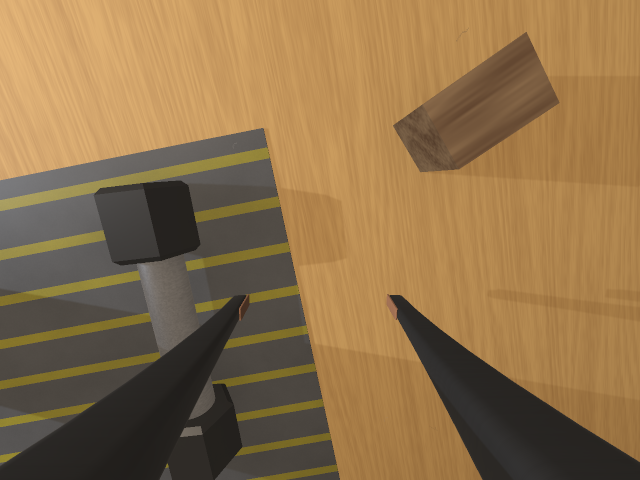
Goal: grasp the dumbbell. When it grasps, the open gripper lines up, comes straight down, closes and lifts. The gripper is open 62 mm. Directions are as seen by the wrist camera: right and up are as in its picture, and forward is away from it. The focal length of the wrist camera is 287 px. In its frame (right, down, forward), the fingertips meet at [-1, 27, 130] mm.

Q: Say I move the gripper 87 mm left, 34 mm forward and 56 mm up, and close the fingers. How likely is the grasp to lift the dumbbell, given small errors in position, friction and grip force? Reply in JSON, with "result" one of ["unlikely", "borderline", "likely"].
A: {"result": "unlikely"}
